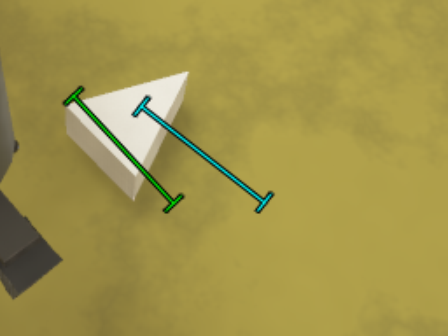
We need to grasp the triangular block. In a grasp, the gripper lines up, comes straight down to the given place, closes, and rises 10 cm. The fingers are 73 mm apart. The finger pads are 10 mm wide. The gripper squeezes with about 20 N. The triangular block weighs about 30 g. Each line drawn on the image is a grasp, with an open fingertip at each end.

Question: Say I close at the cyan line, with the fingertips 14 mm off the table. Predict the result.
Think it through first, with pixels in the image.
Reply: Open fingertips: (141, 106) and (264, 202)
Way in: a finger hits the triangular block at (148, 87).
Answer: A finger hits the triangular block on the way in.
